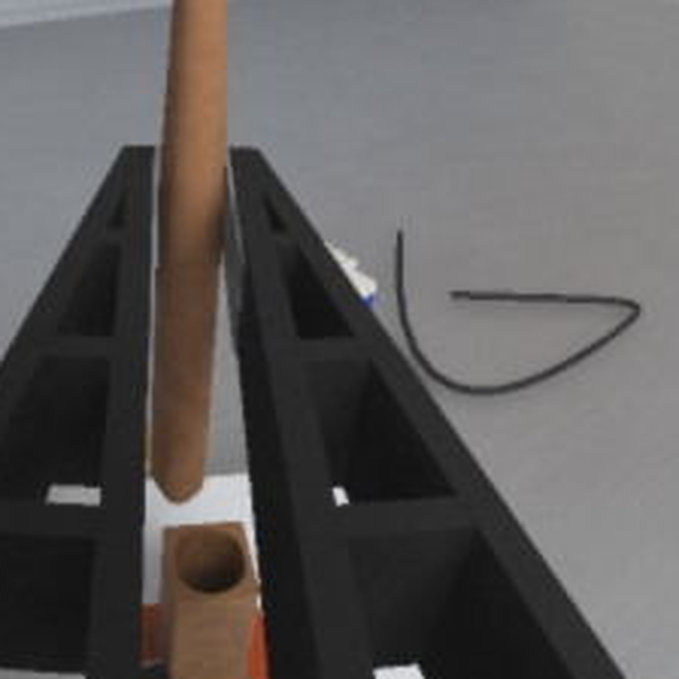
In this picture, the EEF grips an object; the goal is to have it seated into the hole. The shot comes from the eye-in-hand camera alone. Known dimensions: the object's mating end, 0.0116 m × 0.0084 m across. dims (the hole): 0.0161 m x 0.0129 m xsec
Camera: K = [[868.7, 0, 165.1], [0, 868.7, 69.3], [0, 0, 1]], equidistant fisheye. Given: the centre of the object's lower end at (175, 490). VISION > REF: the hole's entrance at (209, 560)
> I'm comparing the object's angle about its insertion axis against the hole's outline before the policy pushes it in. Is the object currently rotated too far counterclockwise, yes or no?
Yes.
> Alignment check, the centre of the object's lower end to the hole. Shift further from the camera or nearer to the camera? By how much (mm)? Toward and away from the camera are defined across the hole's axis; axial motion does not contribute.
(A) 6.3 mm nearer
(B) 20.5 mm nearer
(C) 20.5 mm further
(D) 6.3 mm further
A
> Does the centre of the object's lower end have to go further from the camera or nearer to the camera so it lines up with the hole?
Nearer
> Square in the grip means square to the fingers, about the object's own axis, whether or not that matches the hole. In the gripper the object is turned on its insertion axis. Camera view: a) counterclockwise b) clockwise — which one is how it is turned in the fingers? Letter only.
a
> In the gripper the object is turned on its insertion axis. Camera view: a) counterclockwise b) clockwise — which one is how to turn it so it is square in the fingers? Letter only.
b
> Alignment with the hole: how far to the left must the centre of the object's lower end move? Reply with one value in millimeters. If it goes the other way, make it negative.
-7.1
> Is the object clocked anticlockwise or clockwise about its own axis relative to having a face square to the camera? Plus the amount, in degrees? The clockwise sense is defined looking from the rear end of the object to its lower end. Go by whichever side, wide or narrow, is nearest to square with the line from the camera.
24° anticlockwise
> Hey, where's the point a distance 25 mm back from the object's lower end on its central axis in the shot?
(181, 390)
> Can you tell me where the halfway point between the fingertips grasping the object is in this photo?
(189, 185)
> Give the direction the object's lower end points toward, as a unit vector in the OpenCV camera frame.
[-0.03, 0.94, 0.34]
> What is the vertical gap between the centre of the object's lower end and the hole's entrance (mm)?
12.4
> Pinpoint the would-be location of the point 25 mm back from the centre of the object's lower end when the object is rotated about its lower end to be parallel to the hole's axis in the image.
(181, 390)
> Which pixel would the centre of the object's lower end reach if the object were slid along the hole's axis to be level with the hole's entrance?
(173, 532)
